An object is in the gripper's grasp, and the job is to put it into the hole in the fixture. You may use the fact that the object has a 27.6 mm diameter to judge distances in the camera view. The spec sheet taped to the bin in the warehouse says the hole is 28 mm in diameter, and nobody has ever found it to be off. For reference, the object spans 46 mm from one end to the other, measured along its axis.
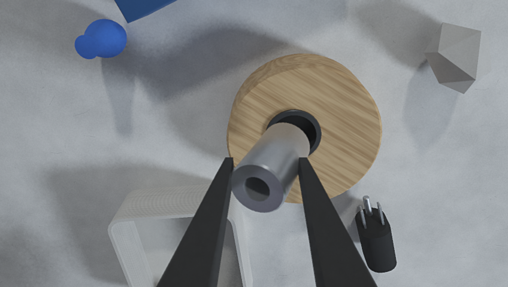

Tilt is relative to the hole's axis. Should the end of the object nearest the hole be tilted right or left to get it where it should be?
left
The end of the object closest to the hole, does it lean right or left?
It leans right.
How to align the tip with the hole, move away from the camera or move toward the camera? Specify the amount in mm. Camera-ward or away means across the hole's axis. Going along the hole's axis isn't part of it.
3.2 mm away
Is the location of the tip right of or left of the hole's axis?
left
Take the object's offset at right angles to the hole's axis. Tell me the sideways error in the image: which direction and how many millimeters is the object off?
Left, 5.1 mm
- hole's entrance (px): (293, 136)
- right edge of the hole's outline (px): (316, 133)
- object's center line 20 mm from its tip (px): (274, 162)
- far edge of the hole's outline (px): (296, 156)
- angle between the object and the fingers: 20°
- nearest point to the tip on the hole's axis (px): (295, 148)
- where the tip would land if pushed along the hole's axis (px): (284, 133)
